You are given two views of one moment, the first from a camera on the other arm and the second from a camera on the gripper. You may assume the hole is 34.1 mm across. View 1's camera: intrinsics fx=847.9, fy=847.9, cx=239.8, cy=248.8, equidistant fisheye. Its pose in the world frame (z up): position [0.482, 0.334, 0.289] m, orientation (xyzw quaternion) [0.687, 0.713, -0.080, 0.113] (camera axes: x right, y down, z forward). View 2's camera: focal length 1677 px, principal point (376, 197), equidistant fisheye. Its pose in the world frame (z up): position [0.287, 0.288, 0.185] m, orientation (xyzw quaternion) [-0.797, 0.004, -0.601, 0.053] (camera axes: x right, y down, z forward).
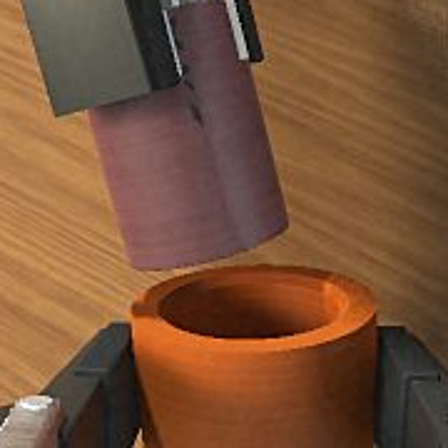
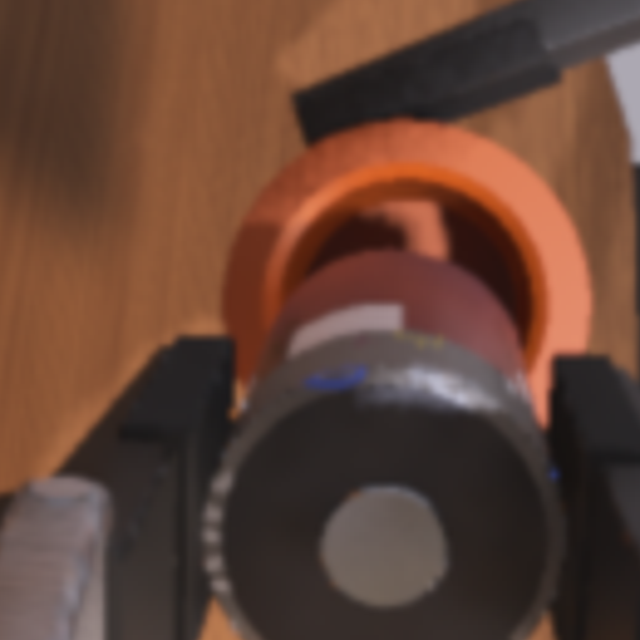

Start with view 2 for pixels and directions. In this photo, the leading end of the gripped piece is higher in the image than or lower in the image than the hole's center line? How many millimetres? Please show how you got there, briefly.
Tip at (392, 378), hole at (405, 305)
Gap along the axis ≈ 10.9 mm
Pushed straight in, it lands at (393, 376)
Its miss has a component of 71.4 px toward the bottom of the picture
Scale that way ≈ 7.59 px/mm
Offset = 71.4 / 7.59 = 9.4 mm
Answer: Lower, 9.4 mm
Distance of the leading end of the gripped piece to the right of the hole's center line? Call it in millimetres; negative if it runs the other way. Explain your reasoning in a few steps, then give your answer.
Tip at (392, 378), hole at (405, 305)
Gap along the axis ≈ 10.9 mm
Pushed straight in, it lands at (393, 376)
Its miss has a component of 12.0 px left
Scale that way ≈ 7.6 px/mm
Offset = 12.0 / 7.6 = 1.6 mm
Answer: -1.6
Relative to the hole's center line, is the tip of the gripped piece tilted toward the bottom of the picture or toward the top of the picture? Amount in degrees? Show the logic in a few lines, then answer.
Tip at (392, 378)
50 mm back along its center line: (385, 505)
If it were straight, that would be at (381, 394)
The difference has a component of 112.2 px toward the bottom of the picture
At about 10.38 px/mm, that's 112.2 / 10.38 = 10.8 mm
Its back end leans asin(10.8 / 50) = 12° that way, so its tip points toward the top of the picture
Answer: Up, 12°
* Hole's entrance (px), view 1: (253, 302)
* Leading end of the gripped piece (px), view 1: (209, 244)
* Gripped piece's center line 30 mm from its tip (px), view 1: (170, 97)
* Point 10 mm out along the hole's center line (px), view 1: (251, 254)
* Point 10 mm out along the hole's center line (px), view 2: (404, 303)
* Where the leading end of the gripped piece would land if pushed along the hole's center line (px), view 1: (212, 295)
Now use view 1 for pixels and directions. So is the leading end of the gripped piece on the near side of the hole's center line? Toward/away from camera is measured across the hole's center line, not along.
No
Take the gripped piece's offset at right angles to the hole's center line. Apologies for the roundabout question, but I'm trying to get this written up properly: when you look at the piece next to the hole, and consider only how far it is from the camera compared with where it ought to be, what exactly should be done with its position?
Move it closer to the camera
